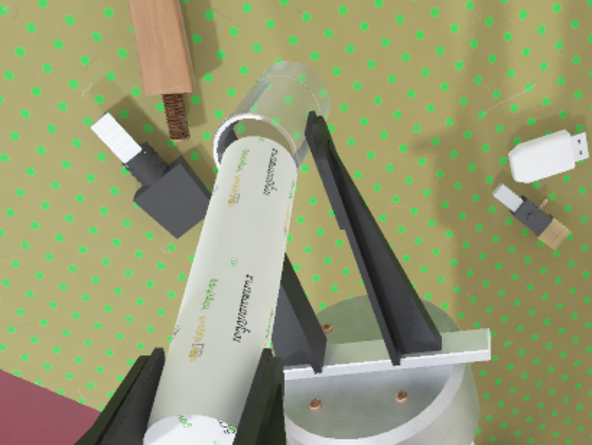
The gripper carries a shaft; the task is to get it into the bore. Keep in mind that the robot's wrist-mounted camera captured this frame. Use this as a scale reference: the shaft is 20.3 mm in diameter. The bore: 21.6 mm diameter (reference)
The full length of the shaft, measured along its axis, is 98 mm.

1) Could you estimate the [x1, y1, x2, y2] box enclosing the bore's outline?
[216, 118, 293, 194]
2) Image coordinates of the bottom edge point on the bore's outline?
(260, 194)
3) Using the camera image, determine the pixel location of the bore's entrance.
(255, 157)
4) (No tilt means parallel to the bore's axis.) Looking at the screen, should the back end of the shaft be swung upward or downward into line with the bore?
upward
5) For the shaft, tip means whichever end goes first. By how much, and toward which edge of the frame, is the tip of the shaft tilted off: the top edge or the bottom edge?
9° toward the top edge
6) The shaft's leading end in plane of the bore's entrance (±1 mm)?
no
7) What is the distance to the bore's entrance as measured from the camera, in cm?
24.5 cm
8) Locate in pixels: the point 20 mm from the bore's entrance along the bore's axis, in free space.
(236, 186)
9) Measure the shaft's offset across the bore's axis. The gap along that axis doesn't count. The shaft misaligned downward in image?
Yes
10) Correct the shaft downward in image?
No
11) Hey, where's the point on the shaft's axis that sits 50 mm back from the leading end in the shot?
(233, 288)
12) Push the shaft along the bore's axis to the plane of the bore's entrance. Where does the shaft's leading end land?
(265, 160)
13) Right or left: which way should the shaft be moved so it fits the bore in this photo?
left
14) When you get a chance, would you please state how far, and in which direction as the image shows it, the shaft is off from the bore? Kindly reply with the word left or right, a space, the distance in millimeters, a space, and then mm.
right 2.9 mm
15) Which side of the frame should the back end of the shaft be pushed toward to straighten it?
Left
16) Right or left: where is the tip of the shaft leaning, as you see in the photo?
left
